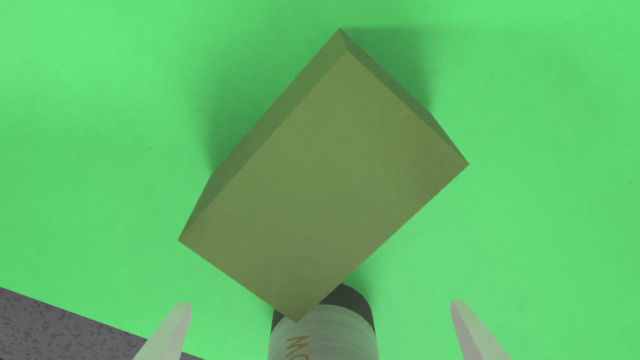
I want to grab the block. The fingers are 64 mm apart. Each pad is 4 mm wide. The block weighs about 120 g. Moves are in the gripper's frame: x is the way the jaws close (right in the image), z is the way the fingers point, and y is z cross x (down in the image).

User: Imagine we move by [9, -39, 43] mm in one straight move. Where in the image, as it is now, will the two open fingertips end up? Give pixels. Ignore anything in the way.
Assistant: [242, 107] and [459, 105]

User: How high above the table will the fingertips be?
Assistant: 18 mm

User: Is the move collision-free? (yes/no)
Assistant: no

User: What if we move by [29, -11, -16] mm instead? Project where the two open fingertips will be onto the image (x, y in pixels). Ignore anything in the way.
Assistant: [304, 312] and [610, 310]

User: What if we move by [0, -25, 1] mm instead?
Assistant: [180, 213] and [459, 211]

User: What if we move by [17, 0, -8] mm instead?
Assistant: [257, 329] and [534, 327]

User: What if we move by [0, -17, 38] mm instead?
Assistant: [214, 183] and [425, 182]

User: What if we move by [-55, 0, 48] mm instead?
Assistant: [60, 217] and [251, 216]
